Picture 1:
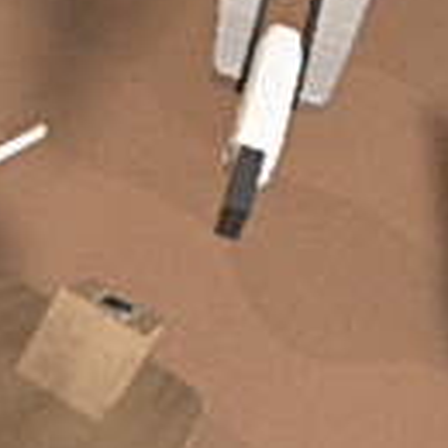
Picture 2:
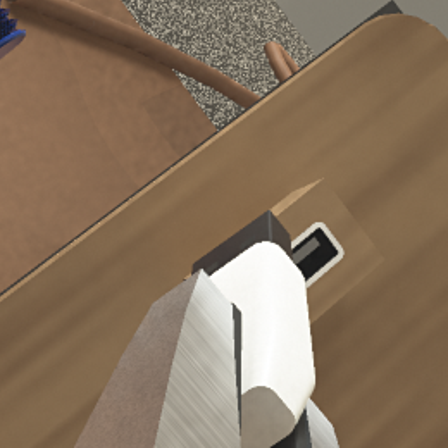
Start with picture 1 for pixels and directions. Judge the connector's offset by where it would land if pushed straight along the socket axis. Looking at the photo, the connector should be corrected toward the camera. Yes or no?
Yes
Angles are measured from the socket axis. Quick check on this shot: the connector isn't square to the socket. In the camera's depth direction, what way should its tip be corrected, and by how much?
Away from the camera, 31°
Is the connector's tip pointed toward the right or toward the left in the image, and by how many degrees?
Toward the right, 11°
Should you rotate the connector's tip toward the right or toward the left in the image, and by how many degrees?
Toward the left, 11°
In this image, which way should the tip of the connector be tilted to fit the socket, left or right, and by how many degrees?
Left, 11 degrees
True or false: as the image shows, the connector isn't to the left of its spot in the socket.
True
